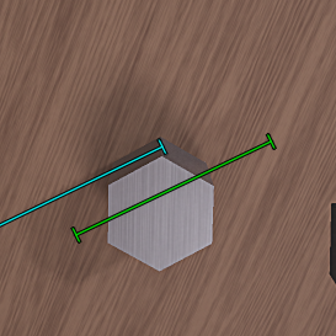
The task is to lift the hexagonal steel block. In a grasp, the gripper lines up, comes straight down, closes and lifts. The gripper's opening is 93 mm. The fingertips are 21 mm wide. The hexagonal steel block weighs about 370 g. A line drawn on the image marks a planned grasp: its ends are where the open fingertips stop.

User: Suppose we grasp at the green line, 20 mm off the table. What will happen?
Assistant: It's held firmly, and lifts cleanly.
